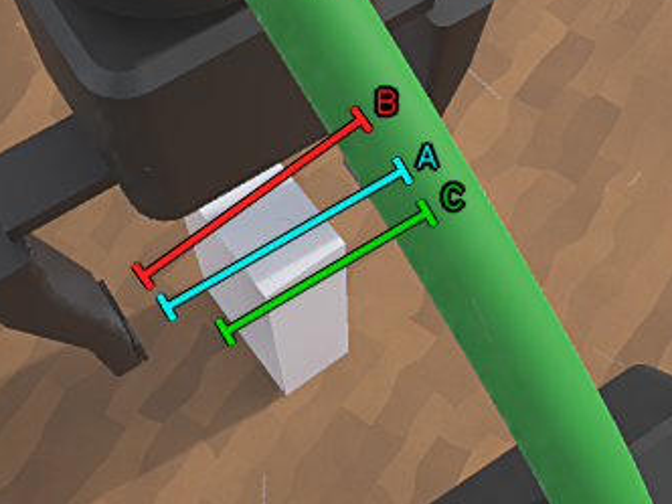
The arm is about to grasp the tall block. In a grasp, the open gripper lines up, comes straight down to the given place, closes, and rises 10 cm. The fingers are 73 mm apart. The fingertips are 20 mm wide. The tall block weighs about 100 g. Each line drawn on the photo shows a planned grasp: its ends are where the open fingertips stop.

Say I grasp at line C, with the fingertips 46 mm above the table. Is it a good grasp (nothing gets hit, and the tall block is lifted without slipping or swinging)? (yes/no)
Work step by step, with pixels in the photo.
Open fingertips: [225, 331] and [427, 212]
Way in: clear.
The fingers overlap it by 44 mm from their tips.
Width at the pads: 30 mm
Once gripped, the pads press on it head-on.
Weight: about 100 g
Center of mass: [267, 269], 11 mm horizontally from the middle of where it's gripped
The pads can hold that.
Answer: yes
